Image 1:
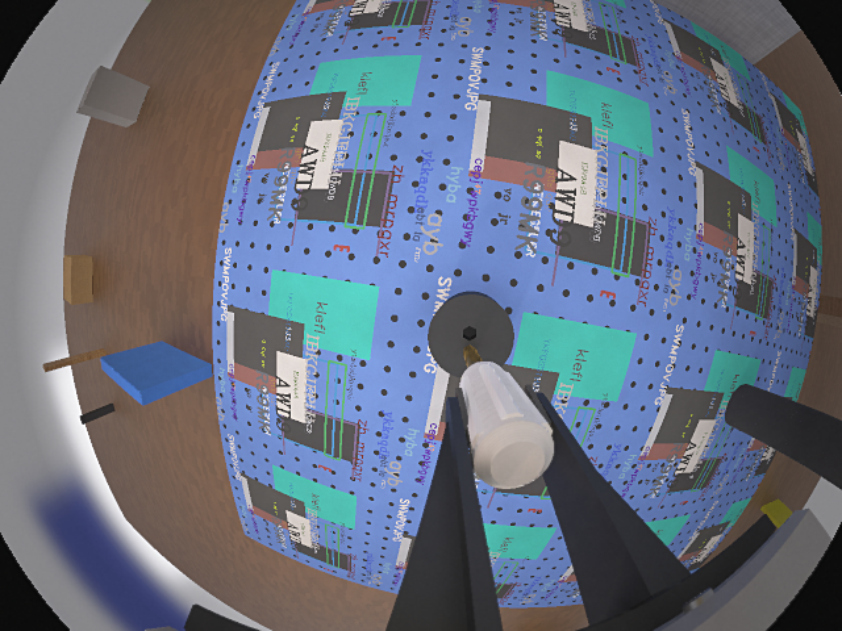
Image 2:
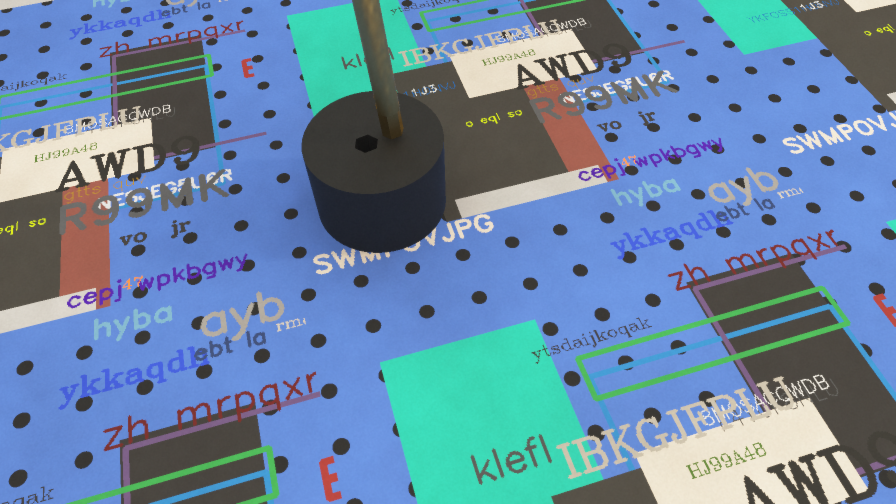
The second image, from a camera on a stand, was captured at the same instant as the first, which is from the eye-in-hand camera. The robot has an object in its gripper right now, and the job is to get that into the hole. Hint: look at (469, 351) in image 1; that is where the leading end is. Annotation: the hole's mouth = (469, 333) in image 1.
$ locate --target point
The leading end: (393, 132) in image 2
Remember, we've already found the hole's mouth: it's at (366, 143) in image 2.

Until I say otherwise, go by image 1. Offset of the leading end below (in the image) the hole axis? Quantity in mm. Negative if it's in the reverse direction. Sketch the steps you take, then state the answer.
Leading end at (469, 351), hole at (469, 333)
Gap along the axis ≈ 0.4 mm
Pushed straight in, it lands at (469, 351)
Its miss has a component of 17.6 px toward the bottom of the picture
Scale that way ≈ 1.84 px/mm
Offset = 17.6 / 1.84 = 9.6 mm
Answer: 9.6

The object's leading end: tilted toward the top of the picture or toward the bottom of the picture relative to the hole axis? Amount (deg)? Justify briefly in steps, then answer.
Leading end at (469, 351)
50 mm back along its center line: (482, 380)
If it were straight, that would be at (469, 385)
The difference has a component of 5.5 px toward the top of the picture
At about 2.52 px/mm, that's 5.5 / 2.52 = 2.2 mm
Its tail end leans asin(2.2 / 50) = 3° that way, so its leading end points toward the bottom of the picture
Answer: Down, 3°

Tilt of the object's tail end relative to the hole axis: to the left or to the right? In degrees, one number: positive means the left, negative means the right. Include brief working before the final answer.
Leading end at (469, 351)
50 mm back along its center line: (482, 380)
If it were straight, that would be at (469, 385)
The difference has a component of 12.5 px to the right
At about 2.71 px/mm, that's 12.5 / 2.71 = 4.6 mm
Its tail end leans asin(4.6 / 50) = 5° that way, so its leading end points to the left
Answer: -5
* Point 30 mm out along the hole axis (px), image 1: (469, 347)
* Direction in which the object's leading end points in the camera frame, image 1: [0.07, -0.07, 0.99]
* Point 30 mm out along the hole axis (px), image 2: (354, 70)
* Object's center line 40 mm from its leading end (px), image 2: (370, 24)
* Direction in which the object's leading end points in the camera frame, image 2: [0.10, 0.62, 0.78]
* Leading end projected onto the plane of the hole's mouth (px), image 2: (393, 133)

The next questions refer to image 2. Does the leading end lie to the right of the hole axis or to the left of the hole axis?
Right

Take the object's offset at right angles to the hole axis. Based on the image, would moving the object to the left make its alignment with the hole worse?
No
